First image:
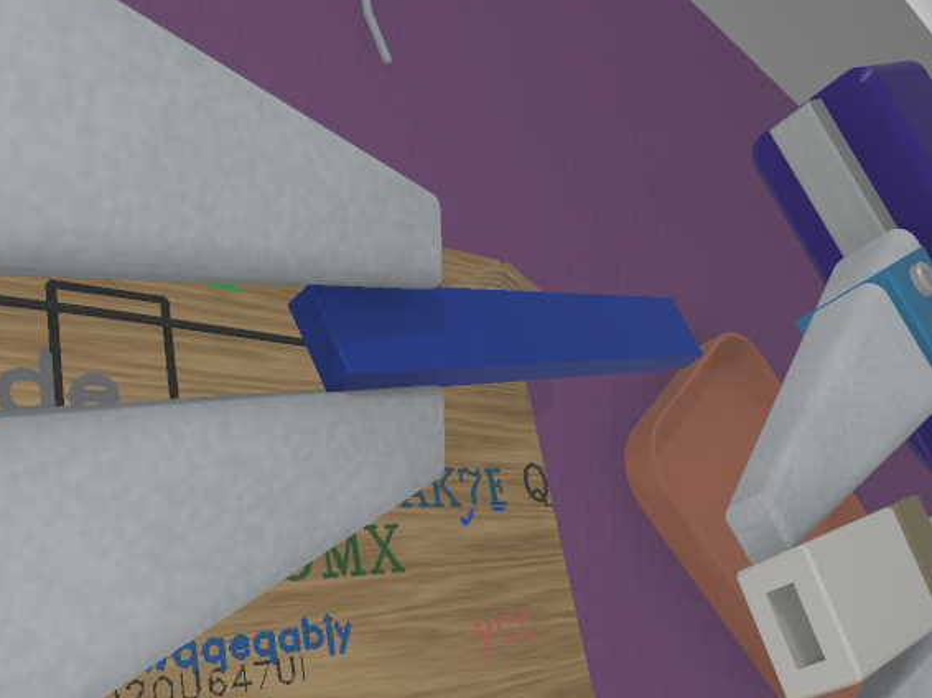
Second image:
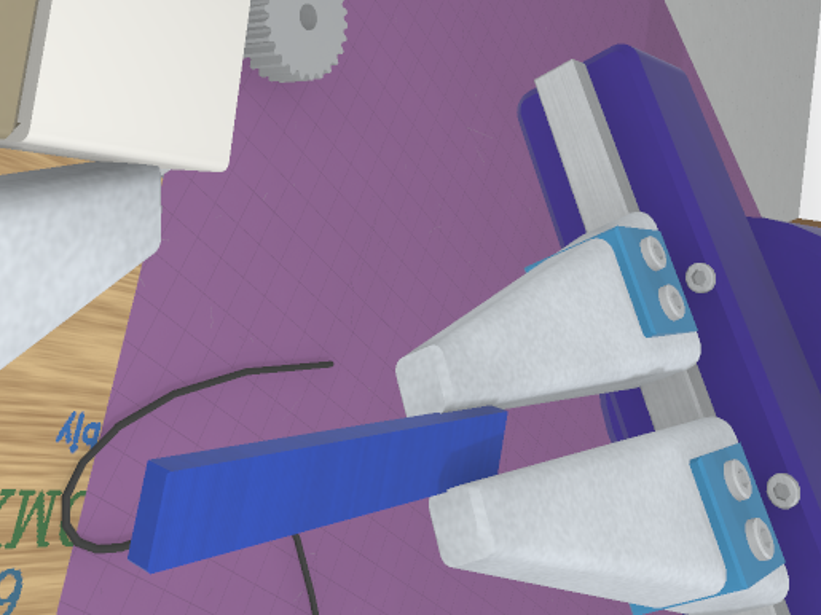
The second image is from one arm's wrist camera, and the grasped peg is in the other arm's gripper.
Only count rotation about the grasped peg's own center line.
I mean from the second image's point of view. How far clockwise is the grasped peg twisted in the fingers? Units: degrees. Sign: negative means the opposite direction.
31.7
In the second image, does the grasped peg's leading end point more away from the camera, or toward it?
Toward
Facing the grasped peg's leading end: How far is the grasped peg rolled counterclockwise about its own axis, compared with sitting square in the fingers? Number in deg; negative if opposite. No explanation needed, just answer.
-31.7
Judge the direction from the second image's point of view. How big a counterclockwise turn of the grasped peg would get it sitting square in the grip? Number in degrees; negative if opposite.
31.7
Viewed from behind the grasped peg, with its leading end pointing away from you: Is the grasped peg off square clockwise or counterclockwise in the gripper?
Counterclockwise
